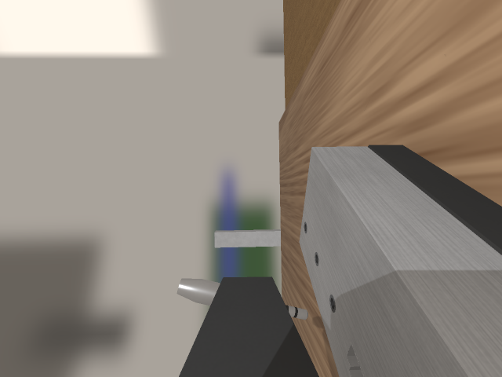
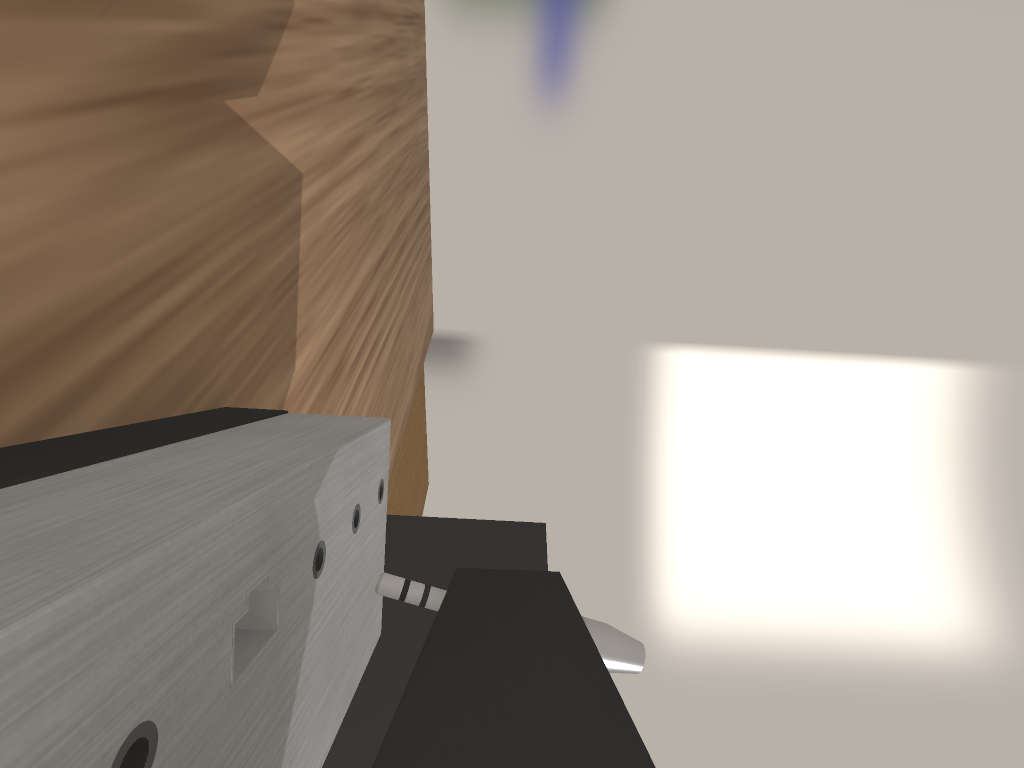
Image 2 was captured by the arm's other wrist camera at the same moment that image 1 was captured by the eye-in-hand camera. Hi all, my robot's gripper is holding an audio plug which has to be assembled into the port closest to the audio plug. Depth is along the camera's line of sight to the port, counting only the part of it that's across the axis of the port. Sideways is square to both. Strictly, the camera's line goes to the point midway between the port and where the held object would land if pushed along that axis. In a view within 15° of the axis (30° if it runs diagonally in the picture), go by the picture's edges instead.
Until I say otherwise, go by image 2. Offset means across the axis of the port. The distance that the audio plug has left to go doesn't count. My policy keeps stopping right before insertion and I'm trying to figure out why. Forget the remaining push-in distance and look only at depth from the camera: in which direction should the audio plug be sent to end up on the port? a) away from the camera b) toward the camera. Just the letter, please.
a
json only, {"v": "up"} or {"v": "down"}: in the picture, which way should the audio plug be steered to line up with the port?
{"v": "up"}
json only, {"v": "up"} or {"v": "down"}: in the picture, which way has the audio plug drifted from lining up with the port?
{"v": "down"}
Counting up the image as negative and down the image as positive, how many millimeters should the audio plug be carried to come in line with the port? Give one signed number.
-3 mm
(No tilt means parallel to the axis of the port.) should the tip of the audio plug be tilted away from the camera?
yes
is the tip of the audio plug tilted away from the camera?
no
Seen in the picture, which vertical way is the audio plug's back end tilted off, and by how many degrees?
Down, 12.7°
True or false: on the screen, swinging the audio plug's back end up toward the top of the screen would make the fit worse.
False
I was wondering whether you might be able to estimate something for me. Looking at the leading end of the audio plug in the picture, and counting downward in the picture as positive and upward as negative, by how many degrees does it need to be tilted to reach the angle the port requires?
+12.7°
